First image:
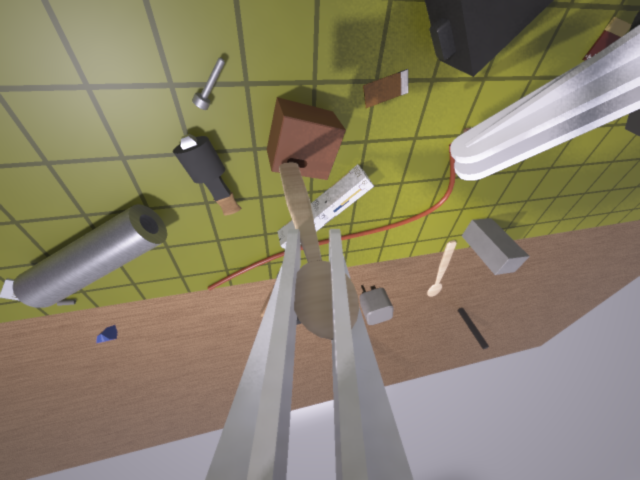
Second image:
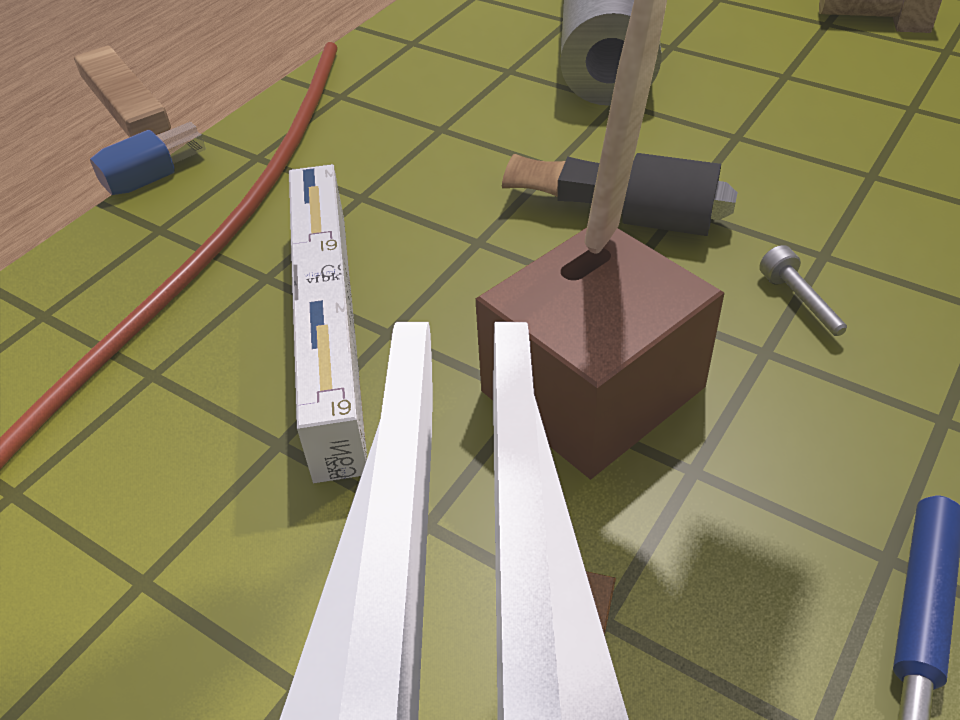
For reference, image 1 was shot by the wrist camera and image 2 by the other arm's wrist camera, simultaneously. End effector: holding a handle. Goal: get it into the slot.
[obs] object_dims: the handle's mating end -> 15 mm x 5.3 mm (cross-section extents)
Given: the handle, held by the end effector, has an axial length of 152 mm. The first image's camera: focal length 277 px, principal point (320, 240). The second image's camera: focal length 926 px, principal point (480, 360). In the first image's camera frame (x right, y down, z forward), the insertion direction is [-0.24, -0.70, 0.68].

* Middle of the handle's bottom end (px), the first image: (288, 164)
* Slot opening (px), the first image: (297, 163)
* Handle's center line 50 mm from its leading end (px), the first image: (297, 197)
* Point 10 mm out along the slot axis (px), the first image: (299, 169)
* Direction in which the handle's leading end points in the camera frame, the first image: [-0.20, -0.62, 0.76]
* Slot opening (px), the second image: (585, 263)
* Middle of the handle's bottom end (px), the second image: (599, 243)
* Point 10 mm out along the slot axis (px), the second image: (587, 234)
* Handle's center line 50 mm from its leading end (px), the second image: (633, 83)
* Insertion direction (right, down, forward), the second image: [0.04, 0.69, 0.73]
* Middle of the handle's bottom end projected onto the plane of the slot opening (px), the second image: (599, 248)
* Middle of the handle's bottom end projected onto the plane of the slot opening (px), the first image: (287, 163)

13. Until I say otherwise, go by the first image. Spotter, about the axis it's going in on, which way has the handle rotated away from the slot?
Counterclockwise

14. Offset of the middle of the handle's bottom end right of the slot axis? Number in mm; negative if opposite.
-7.3

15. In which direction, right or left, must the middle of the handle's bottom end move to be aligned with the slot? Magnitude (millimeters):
Right, 7.3 mm

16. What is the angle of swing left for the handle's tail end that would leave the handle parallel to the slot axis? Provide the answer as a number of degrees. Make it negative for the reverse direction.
0

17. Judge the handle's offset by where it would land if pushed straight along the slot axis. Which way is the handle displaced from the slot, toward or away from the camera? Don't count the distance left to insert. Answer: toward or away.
toward

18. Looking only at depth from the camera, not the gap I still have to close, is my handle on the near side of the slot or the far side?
It's on the near side.

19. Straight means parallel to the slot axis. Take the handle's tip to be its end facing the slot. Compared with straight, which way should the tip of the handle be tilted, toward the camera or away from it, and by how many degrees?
Toward the camera, 6°

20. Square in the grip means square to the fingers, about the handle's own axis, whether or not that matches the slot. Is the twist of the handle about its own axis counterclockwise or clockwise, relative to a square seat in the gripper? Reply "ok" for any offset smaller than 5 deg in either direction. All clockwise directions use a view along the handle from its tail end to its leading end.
ok
